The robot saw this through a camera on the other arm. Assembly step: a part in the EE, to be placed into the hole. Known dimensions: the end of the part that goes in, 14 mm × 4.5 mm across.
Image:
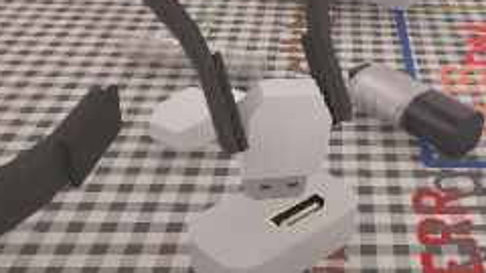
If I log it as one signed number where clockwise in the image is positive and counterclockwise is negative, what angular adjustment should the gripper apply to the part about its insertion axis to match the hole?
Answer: -28°

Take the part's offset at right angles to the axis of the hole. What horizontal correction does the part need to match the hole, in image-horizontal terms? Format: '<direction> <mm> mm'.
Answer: right 6 mm

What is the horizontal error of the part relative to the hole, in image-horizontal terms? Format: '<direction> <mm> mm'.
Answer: left 6 mm

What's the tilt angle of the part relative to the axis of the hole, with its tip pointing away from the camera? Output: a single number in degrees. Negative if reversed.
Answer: 8

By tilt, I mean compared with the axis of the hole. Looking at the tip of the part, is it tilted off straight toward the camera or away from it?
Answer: Away

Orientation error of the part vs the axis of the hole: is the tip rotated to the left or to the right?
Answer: Left

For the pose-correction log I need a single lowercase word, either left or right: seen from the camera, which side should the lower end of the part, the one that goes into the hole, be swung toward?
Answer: right
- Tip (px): [275, 192]
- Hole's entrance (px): [300, 211]
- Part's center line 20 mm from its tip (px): [284, 125]
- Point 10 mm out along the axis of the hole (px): [299, 177]
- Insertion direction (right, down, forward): [-0.05, 0.85, 0.53]
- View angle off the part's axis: 45°
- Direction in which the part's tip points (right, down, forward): [-0.19, 0.76, 0.62]
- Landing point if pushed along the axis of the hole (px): [275, 216]
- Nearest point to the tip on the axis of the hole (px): [299, 187]
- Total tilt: 11°
